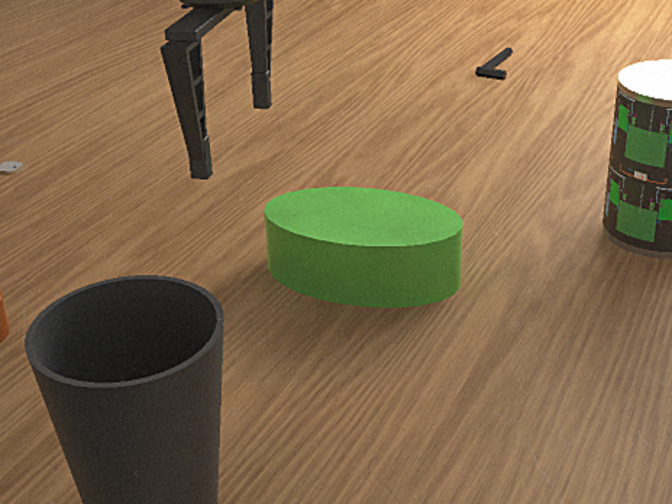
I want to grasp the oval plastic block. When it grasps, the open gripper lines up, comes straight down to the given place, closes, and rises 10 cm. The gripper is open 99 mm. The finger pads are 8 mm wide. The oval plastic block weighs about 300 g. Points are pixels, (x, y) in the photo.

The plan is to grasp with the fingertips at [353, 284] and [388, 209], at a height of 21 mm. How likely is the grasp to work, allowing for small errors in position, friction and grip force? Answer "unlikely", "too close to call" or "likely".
likely
